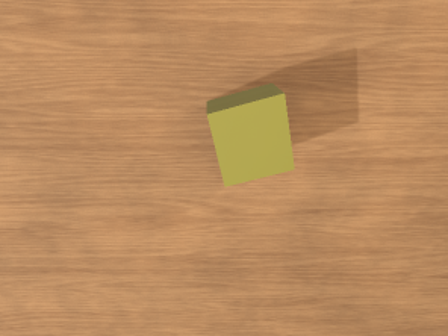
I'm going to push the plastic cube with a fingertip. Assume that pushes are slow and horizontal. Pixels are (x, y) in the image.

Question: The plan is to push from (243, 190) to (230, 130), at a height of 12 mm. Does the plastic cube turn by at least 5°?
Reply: Yes
